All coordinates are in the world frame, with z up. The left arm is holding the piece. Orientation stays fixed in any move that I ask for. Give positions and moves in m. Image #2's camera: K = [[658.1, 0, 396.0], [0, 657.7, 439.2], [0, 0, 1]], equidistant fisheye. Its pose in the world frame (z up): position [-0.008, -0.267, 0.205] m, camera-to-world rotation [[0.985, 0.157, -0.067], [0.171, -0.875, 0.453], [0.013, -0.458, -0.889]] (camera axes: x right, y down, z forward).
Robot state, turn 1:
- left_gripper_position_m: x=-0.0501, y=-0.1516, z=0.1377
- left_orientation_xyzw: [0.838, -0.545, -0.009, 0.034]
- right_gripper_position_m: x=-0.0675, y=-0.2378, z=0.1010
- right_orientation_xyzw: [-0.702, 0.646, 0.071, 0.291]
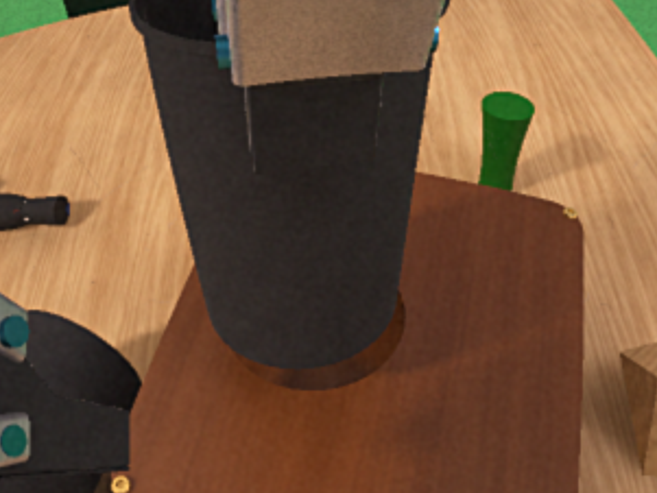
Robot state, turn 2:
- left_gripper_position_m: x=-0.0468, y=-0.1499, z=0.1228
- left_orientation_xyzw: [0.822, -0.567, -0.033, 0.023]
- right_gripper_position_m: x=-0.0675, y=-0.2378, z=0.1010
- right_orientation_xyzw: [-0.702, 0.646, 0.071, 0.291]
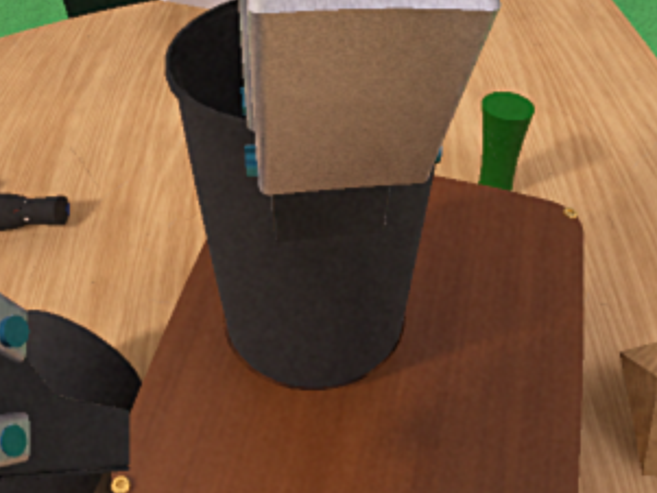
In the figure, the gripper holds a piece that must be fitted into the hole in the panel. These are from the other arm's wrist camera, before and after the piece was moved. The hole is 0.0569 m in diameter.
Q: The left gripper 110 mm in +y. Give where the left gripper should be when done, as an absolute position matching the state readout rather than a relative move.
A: x=-0.0468, y=-0.0399, z=0.1228

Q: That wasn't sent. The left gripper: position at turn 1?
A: x=-0.0501, y=-0.1516, z=0.1377
